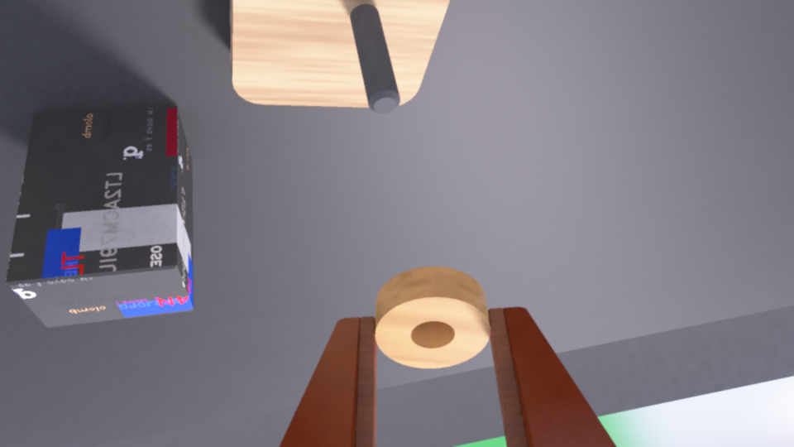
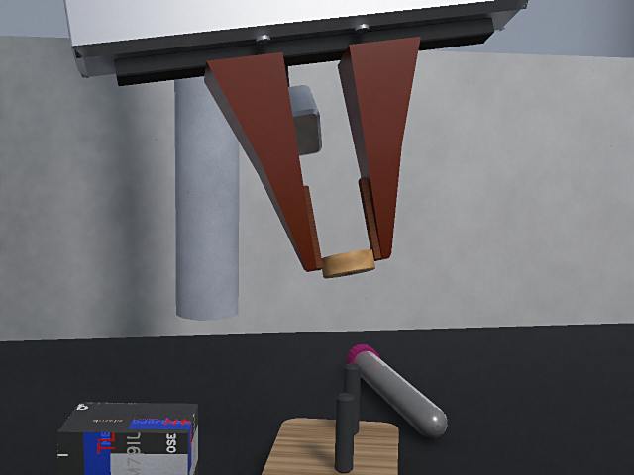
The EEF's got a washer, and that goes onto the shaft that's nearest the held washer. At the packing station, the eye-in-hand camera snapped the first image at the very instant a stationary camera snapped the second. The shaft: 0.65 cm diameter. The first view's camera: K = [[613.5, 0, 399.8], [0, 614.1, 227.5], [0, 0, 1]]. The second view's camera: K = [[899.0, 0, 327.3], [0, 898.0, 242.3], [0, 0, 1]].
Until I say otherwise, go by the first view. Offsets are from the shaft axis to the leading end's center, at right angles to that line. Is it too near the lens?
No
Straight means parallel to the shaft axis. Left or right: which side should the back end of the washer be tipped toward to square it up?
Right
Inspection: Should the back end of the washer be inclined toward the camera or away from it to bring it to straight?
The back end should be inclined 17° away from the camera.
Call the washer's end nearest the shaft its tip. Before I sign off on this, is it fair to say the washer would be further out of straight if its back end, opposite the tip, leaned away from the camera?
No
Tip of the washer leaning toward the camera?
No
